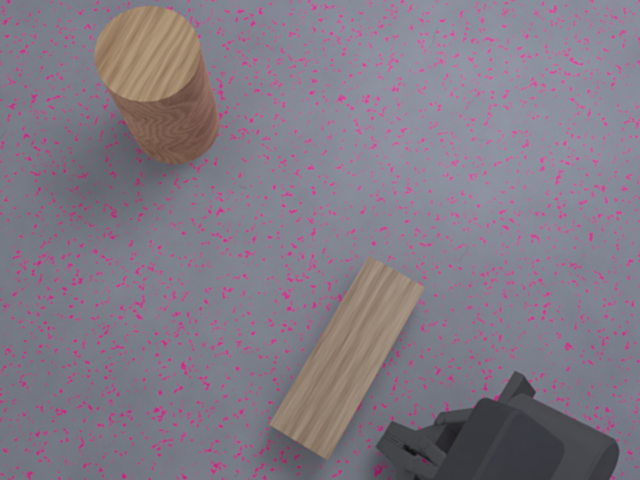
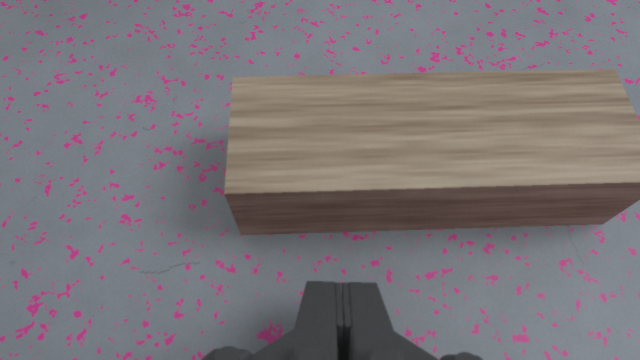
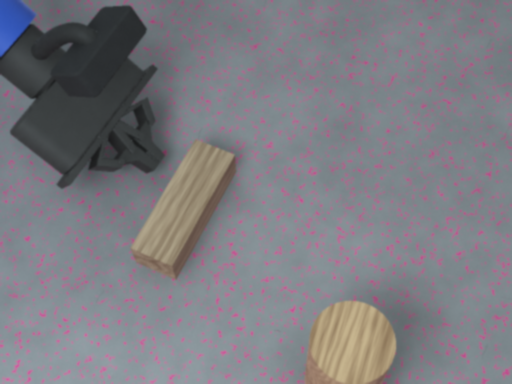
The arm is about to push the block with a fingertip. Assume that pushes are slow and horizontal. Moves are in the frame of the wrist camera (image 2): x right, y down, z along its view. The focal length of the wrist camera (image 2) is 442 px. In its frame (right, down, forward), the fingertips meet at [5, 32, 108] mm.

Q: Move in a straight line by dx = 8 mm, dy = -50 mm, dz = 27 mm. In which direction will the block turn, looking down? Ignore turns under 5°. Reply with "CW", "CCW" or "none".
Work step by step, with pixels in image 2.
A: The push goes from [340, 310] to [361, 119].
In image 2, it goes mostly up.
The center of mass is at [425, 153]. Projected to the push's height, it's at [422, 158].
The push's line passes left of the center of mass.
Pushing up, left of the center of mass, turns it clockwise.
Answer: CW
